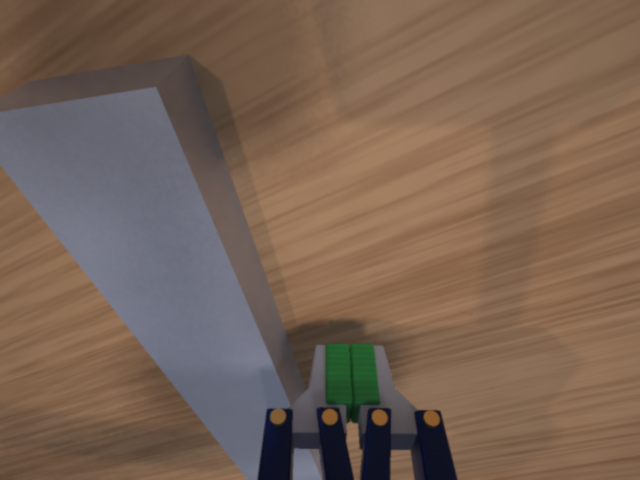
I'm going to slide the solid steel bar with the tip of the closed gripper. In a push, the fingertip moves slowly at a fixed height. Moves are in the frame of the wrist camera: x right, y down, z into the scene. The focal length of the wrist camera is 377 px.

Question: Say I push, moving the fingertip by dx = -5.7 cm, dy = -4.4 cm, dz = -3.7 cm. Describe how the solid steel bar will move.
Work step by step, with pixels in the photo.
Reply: The push goes from [348, 354] to [140, 228].
In the photo, it goes mostly left.
The center of mass is at [232, 357]. Projected to the push's height, it's at [230, 366].
The push's line passes above the center of mass.
Pushing left, above the center of mass, turns it counterclockwise.
Answer: It slides, and turns counterclockwise by about 15° (seen from above).
